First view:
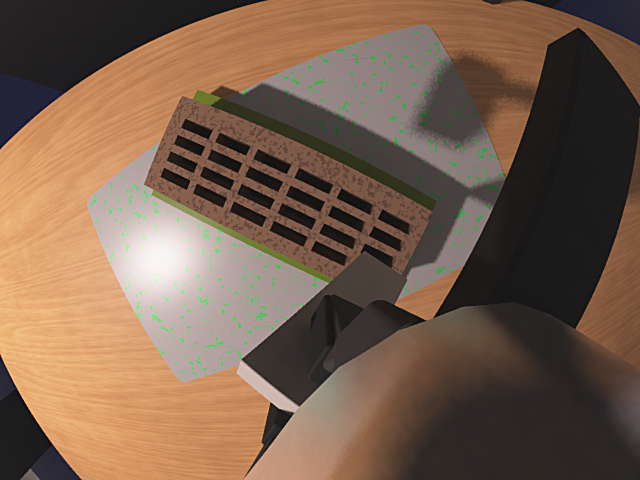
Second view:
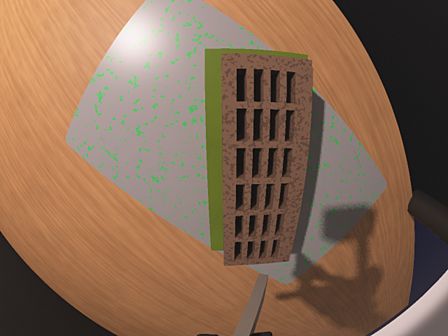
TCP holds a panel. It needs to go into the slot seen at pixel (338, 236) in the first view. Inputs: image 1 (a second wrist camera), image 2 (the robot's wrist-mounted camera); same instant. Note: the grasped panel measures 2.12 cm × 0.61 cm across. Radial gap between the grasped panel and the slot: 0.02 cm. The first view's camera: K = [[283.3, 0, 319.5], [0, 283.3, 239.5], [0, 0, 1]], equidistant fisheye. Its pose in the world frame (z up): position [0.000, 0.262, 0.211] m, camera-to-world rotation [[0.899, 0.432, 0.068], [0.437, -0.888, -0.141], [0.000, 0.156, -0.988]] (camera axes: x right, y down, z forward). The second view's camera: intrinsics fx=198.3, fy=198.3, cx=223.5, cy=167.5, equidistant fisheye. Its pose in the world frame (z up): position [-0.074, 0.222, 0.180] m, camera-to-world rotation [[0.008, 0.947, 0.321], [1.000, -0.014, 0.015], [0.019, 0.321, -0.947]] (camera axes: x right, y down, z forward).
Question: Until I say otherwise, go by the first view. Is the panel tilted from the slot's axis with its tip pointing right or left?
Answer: Right

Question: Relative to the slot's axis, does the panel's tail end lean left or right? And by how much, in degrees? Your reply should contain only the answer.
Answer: 28° left

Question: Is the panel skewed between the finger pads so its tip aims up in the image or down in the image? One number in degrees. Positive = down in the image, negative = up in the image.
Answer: -20

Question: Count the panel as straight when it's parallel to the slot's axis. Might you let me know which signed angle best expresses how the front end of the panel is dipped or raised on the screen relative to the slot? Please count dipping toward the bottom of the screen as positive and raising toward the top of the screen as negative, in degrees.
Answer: -8°

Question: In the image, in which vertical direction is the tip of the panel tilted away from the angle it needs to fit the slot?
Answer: Up

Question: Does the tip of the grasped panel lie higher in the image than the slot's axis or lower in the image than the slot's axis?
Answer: Lower

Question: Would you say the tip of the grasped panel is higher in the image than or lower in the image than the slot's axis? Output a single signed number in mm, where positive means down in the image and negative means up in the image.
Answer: 7

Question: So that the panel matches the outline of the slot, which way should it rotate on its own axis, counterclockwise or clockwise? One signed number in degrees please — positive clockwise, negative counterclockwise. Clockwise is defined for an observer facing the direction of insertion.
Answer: -2
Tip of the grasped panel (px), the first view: [382, 270]
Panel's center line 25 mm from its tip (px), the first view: [361, 298]
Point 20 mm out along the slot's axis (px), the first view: [341, 242]
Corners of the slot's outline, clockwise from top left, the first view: [324, 223], [358, 239], [352, 249], [319, 233]
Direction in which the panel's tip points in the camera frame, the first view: [0.47, -0.28, 0.84]
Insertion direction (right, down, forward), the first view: [0.00, -0.16, 0.99]
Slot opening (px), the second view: [253, 226]
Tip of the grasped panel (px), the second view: [261, 287]
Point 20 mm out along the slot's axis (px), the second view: [256, 242]
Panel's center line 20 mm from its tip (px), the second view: [255, 304]
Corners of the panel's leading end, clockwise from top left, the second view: [259, 273], [268, 274], [263, 300], [254, 299]
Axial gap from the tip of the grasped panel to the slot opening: 48 mm
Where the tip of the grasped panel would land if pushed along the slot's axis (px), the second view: [252, 242]
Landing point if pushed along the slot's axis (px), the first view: [364, 248]
